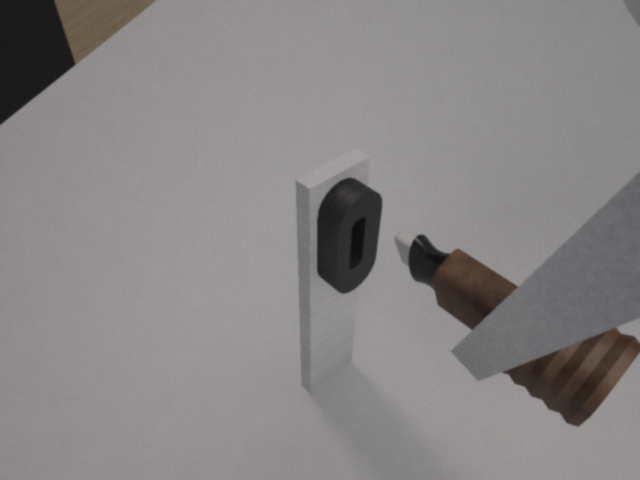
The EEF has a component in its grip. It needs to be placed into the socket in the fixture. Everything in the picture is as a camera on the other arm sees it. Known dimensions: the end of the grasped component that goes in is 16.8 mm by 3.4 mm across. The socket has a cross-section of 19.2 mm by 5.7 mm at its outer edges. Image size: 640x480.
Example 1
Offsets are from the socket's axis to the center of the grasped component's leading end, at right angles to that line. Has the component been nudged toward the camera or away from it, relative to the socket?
Away from it

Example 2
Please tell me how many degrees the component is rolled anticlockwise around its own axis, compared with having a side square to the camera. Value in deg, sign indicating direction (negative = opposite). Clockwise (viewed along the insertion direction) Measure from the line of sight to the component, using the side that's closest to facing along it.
-16

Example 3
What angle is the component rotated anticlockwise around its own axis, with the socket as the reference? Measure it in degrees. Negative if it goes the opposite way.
25

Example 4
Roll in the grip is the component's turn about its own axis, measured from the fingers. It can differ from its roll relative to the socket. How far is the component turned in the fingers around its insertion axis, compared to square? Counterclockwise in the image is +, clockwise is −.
25°

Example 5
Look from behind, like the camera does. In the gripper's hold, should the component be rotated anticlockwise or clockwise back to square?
It should be rotated clockwise by 25 degrees.

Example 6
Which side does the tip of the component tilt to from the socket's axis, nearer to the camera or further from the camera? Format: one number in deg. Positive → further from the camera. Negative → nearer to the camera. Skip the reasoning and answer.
-2

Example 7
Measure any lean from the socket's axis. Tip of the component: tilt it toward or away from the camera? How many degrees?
Away, 2°

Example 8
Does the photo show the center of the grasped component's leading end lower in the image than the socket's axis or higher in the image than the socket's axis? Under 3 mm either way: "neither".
Higher

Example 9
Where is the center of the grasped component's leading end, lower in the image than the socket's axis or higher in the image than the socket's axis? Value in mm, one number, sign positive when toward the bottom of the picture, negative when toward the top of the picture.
-7
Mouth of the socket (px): [357, 244]
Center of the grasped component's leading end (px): [401, 246]
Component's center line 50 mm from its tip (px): [562, 357]
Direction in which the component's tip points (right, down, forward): [-0.69, -0.52, 0.51]
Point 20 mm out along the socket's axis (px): [409, 281]
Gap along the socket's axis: 10 mm
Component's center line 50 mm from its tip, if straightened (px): [563, 355]
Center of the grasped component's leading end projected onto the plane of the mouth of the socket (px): [376, 229]
